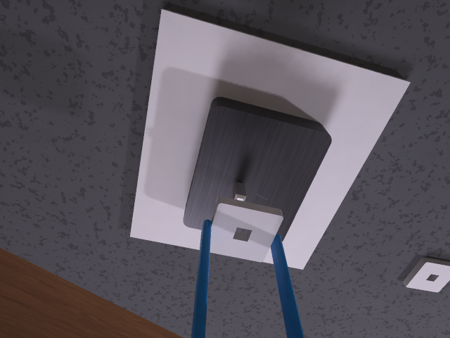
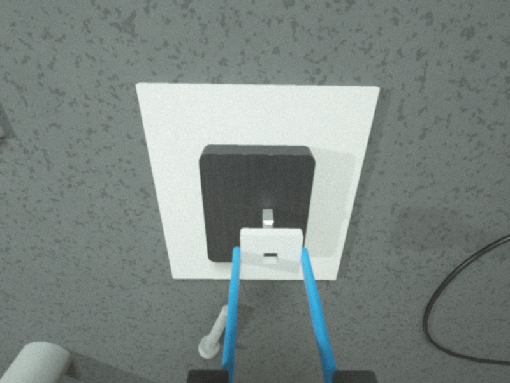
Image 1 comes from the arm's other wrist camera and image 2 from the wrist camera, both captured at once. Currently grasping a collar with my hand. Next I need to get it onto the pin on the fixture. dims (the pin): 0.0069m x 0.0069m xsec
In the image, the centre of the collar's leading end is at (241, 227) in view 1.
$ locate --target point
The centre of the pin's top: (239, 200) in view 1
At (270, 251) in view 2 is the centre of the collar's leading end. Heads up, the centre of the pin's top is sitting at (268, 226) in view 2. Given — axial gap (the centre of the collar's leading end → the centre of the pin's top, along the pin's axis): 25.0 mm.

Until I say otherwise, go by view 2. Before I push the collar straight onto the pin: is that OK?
Yes. It's lined up and straight, so guide it straight on.

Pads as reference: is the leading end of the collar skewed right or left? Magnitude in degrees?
0°

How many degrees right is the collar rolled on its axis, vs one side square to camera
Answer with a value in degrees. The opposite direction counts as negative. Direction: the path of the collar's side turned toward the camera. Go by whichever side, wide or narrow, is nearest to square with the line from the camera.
6
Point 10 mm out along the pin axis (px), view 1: (240, 210)
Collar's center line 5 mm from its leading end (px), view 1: (242, 233)
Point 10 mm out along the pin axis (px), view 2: (269, 235)
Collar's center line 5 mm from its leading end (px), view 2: (270, 257)
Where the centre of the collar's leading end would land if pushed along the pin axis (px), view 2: (268, 226)
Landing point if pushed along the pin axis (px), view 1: (239, 200)
